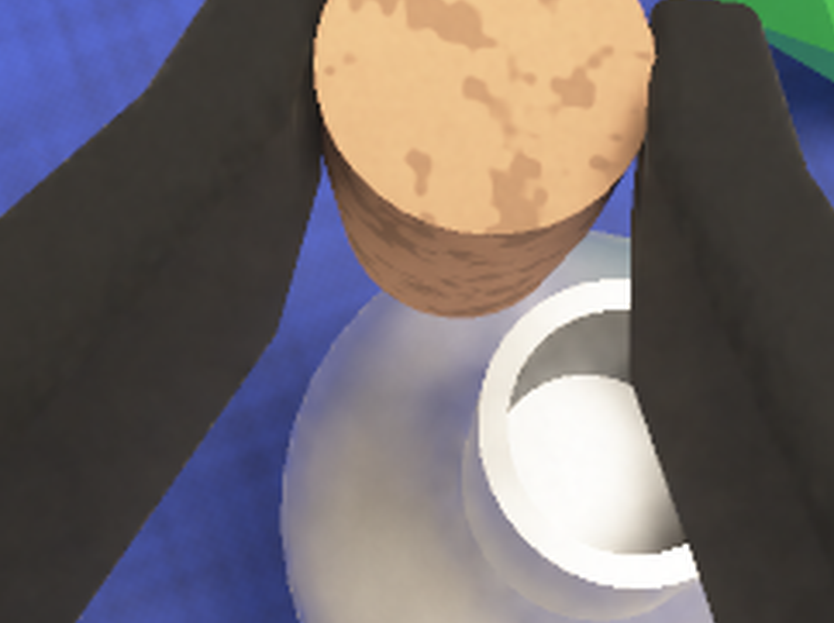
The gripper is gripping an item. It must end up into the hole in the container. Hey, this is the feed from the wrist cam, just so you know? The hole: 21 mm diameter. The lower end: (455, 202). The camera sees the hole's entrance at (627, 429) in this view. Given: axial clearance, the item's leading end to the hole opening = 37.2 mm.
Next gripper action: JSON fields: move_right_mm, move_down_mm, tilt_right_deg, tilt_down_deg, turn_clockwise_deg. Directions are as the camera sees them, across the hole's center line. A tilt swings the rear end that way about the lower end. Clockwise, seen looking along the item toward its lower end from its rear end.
{"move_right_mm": 16.0, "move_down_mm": 11.6, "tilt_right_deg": -1, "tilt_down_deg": 1, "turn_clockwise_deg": 0}
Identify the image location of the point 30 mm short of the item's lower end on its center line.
(480, 86)
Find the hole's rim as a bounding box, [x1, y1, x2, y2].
[507, 309, 747, 555]
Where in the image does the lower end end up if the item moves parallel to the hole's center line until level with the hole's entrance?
(439, 299)
